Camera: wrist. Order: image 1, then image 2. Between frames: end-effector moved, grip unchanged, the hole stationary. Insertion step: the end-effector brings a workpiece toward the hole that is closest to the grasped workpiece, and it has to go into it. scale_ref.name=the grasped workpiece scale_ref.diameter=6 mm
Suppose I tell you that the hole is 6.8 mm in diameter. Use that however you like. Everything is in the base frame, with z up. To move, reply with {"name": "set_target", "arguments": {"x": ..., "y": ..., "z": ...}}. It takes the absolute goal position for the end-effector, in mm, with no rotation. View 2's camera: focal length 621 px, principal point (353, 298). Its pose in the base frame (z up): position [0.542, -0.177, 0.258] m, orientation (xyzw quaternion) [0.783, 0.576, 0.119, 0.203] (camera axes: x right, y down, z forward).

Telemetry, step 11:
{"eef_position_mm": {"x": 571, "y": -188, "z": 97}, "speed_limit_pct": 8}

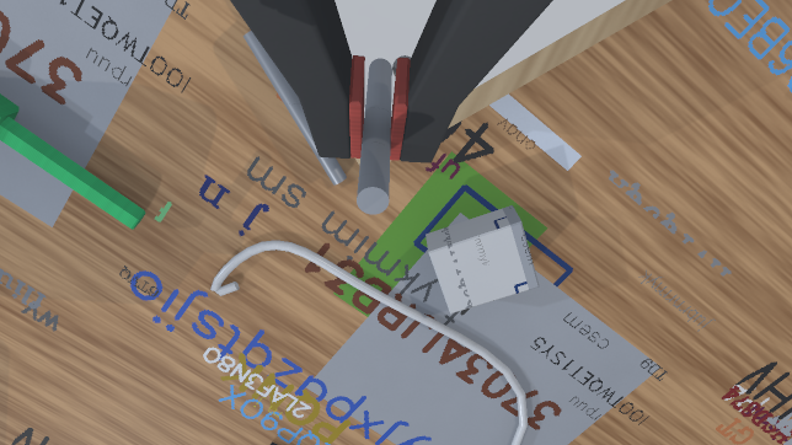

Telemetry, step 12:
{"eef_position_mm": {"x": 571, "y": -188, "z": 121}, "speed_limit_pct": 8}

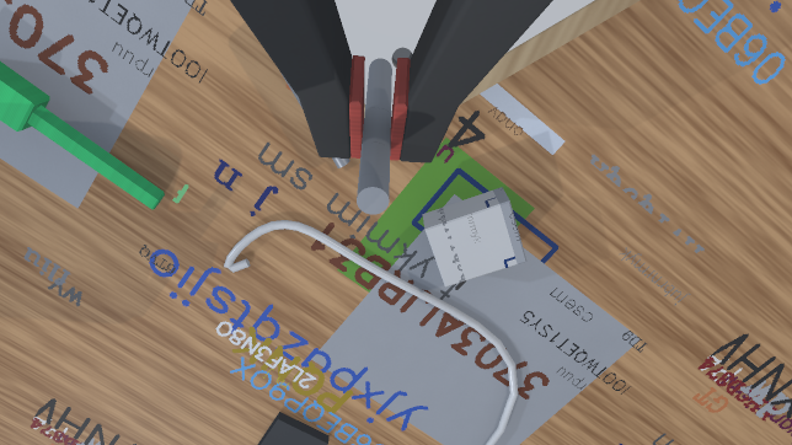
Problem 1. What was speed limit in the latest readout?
8%
